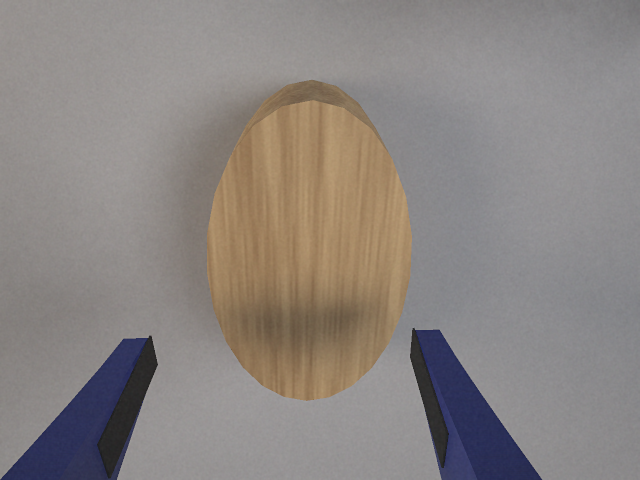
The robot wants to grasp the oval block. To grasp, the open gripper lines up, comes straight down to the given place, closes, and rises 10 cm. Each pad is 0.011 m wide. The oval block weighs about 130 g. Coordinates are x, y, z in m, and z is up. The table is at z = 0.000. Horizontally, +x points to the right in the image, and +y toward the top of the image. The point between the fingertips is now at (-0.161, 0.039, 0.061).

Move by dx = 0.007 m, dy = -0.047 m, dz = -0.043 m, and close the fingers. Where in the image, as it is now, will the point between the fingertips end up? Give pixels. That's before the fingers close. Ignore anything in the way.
(310, 368)

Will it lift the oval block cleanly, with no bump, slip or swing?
No.
